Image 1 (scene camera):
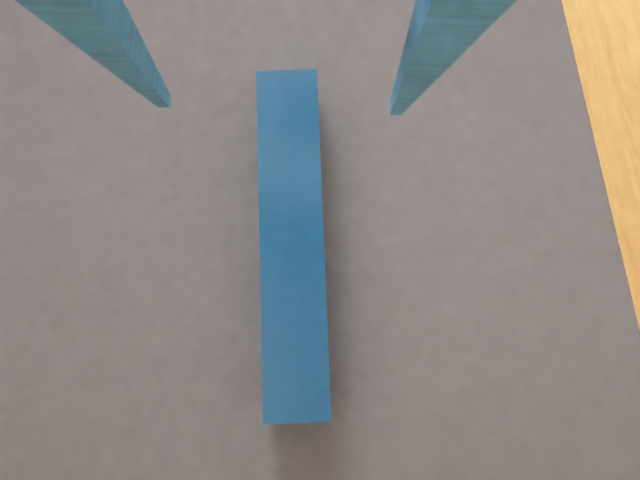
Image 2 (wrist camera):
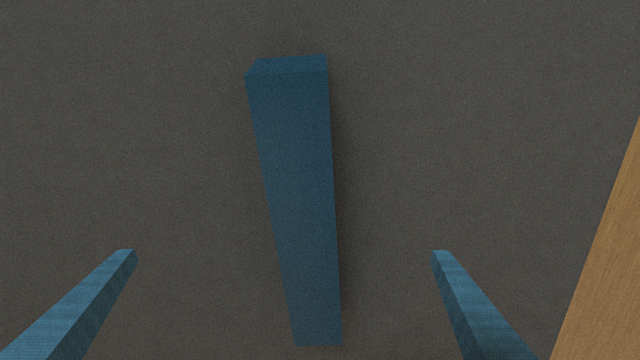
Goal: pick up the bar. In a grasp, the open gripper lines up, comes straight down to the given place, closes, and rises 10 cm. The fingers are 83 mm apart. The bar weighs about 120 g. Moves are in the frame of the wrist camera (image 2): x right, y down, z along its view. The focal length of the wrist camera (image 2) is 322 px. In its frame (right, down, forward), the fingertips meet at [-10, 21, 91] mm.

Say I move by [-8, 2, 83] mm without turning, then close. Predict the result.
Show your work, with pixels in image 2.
Open fingertips: [209, 222] and [363, 223]
Their height above the table: 6 mm
Way in: clear.
The fingers overlap it by 22 mm from their tips.
Width at the pads: 28 mm
Once gripped, the pads press on it head-on.
Weight: about 120 g
Center of mass: [307, 227], 4 mm horizontally from the middle of where it's gripped
The pads can hold that.
Answer: It's held firmly, and lifts cleanly.

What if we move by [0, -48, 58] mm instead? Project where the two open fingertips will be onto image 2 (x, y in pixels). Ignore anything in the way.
[207, 122] and [387, 122]

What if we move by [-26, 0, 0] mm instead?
[44, 254] and [339, 255]

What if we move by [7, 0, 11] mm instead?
[178, 246] and [441, 247]

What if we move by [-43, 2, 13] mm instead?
[24, 250] and [282, 250]

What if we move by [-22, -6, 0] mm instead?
[59, 233] and [353, 234]

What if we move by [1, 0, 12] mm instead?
[162, 245] and [421, 246]
